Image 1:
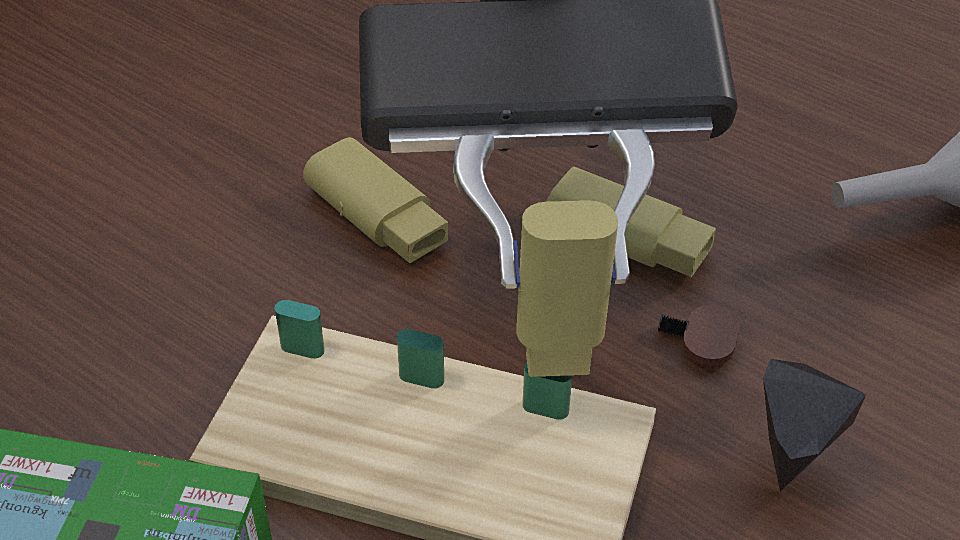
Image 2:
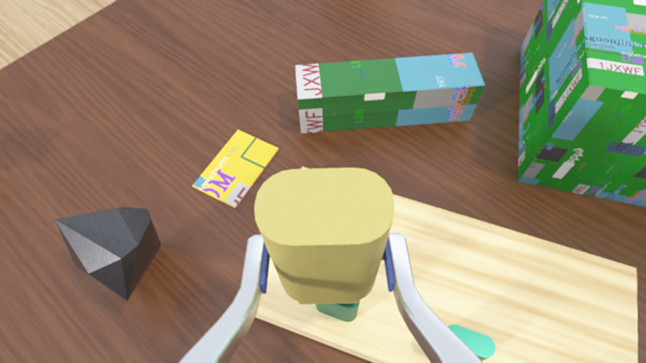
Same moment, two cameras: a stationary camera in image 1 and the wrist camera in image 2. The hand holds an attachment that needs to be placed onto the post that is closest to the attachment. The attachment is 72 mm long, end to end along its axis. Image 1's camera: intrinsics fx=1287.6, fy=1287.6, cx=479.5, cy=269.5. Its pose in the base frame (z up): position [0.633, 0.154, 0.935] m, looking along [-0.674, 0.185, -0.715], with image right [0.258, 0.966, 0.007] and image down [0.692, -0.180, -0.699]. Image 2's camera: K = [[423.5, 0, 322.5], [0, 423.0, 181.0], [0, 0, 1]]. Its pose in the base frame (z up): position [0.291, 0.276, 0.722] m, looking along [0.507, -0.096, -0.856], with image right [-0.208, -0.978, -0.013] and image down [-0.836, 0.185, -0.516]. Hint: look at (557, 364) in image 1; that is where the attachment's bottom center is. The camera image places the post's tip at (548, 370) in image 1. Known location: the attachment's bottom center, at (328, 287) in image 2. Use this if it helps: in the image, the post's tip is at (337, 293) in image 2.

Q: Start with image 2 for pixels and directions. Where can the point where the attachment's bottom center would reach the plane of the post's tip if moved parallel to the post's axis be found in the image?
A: (328, 291)
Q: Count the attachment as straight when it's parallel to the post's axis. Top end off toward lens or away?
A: toward
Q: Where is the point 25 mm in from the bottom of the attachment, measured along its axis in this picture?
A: (327, 267)
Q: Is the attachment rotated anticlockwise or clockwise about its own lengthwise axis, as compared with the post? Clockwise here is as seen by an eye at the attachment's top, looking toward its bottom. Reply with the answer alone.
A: anticlockwise
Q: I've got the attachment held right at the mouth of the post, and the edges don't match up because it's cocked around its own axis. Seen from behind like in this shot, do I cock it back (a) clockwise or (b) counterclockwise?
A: a
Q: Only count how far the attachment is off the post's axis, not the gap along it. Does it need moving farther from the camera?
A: No.
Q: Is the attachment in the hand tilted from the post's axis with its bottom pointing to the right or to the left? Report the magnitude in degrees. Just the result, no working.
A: 1° right
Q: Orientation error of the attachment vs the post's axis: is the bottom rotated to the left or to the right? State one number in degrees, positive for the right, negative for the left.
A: 1
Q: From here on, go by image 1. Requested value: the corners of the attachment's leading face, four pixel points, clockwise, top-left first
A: (525, 353), (585, 351), (589, 375), (528, 377)
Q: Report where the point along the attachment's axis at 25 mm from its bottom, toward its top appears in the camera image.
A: (561, 317)
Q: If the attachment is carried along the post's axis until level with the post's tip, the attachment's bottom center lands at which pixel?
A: (556, 371)
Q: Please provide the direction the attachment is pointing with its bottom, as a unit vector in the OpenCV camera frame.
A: [-0.02, 0.72, 0.69]
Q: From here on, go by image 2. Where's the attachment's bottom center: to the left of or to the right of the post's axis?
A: left
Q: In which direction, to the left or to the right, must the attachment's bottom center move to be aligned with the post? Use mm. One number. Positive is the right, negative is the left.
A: 3.2
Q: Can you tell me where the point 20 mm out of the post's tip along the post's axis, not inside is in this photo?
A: (337, 276)
